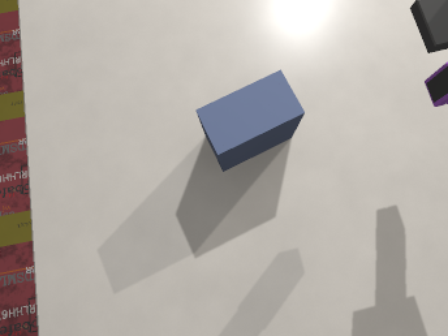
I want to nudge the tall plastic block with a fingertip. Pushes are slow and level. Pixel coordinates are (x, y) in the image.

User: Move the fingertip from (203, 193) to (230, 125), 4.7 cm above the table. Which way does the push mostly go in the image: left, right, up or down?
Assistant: up

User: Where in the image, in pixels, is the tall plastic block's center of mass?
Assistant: (249, 125)

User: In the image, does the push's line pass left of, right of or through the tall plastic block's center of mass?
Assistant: Left of it

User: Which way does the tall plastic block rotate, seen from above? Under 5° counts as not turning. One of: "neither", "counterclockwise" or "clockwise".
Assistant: clockwise
